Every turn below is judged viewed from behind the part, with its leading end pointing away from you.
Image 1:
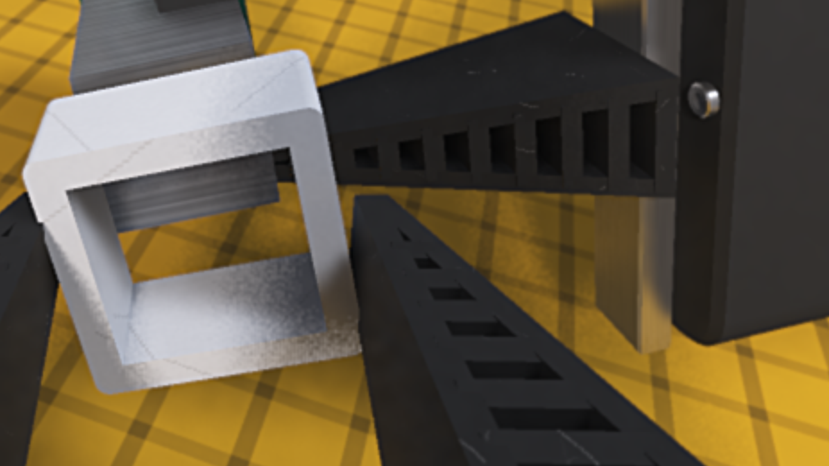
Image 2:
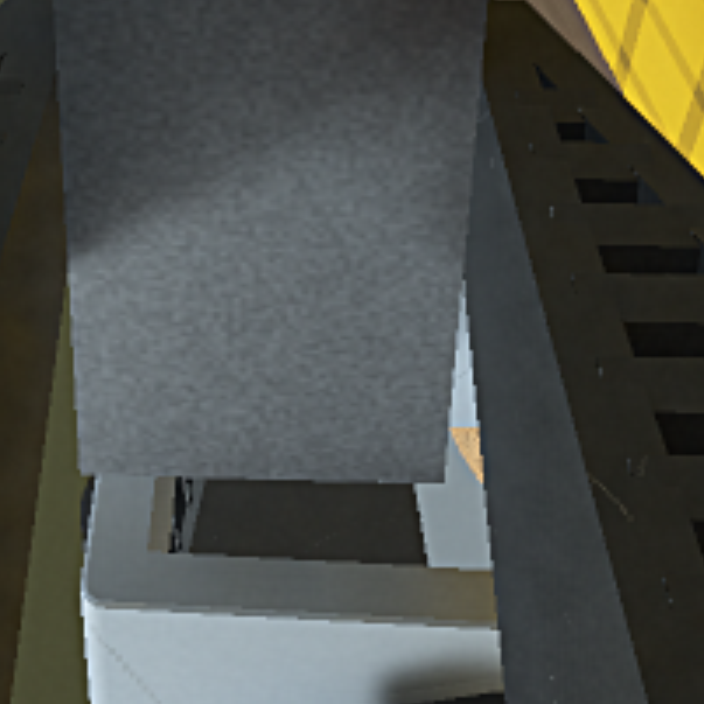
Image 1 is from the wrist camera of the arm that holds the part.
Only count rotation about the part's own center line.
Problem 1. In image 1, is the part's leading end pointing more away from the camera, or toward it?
away
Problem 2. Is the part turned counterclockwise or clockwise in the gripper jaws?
counterclockwise
